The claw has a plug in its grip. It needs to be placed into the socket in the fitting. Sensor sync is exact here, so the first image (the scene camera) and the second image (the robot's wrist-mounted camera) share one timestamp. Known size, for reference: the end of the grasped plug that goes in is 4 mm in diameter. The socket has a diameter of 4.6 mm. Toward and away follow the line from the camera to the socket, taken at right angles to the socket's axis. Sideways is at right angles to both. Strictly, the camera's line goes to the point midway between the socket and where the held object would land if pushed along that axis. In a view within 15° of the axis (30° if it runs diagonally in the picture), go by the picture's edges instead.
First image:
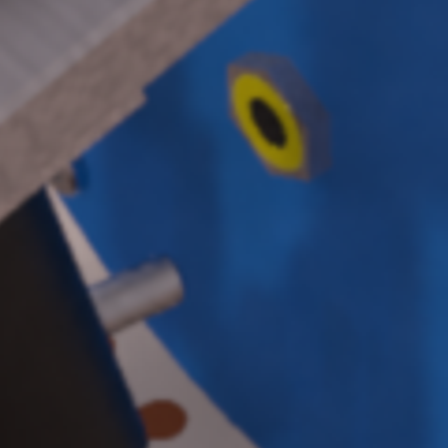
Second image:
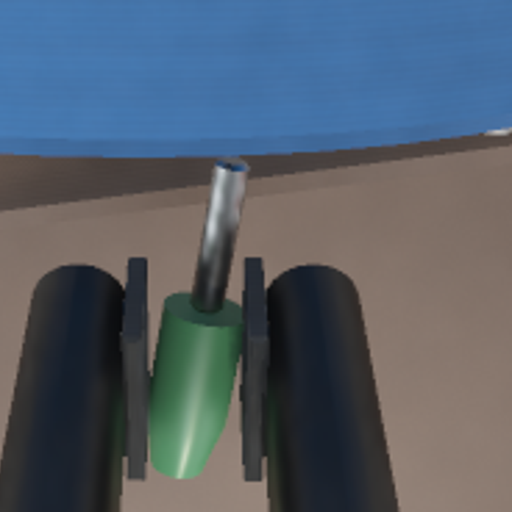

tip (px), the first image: [177, 274]
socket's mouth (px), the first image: [268, 122]
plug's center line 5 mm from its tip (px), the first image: [118, 302]
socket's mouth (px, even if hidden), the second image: [200, 57]
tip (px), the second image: [233, 160]
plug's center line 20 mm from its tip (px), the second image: [202, 324]
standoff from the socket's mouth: 12.2 mm
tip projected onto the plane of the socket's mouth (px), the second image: [235, 49]
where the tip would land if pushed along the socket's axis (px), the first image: [301, 196]
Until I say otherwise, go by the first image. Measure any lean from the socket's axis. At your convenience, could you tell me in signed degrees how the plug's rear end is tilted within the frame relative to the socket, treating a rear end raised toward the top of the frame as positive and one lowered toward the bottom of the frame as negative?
+6°
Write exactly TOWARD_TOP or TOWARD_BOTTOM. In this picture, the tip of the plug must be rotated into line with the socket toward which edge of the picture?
TOWARD_TOP
